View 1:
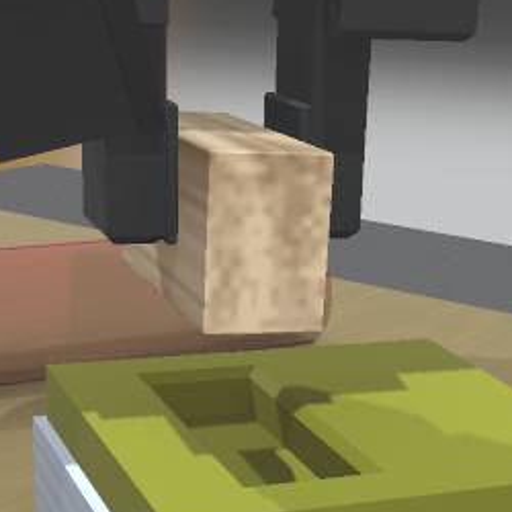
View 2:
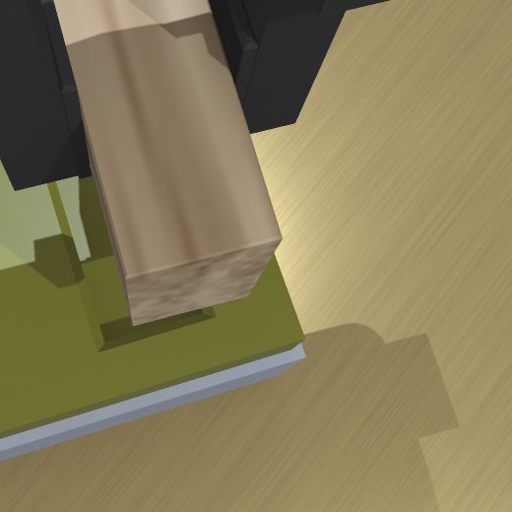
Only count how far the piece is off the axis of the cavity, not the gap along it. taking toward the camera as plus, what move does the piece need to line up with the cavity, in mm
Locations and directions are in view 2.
-2.4 mm

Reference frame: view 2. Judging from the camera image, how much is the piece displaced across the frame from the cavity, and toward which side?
4.9 mm toward the right

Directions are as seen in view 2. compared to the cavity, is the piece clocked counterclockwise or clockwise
clockwise

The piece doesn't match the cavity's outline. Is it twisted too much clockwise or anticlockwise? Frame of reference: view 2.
clockwise

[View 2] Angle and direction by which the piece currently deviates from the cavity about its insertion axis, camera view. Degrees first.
2° clockwise
